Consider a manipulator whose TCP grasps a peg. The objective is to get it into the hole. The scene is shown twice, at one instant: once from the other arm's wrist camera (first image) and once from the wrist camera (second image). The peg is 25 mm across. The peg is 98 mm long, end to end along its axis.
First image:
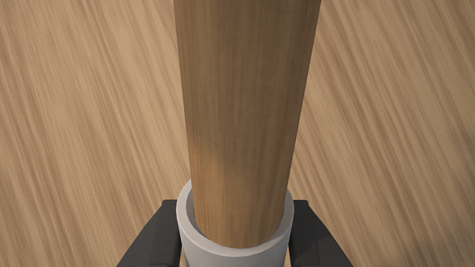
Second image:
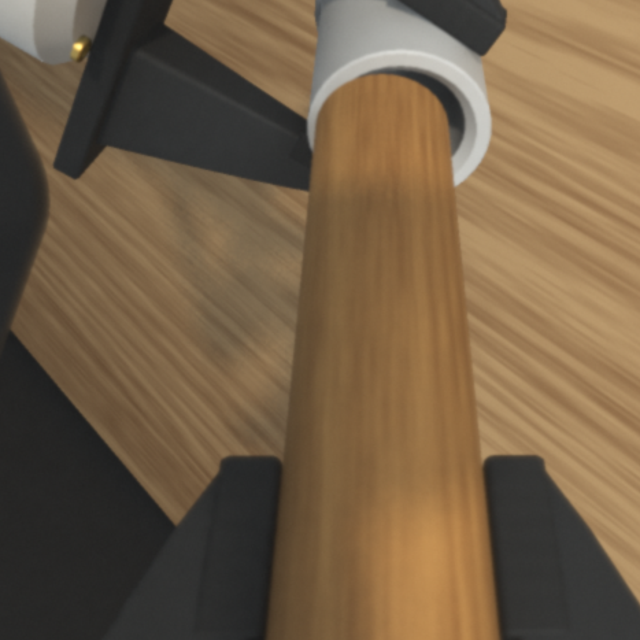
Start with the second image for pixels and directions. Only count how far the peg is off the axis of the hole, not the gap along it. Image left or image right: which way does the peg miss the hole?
Image left
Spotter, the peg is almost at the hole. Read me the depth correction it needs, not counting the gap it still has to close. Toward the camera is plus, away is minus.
-1.0 mm
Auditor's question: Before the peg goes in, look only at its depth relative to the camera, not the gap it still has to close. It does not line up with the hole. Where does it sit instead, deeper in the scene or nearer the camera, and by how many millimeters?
Nearer the camera, 1.0 mm
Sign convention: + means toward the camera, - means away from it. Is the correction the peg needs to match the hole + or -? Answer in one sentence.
The correction is -.
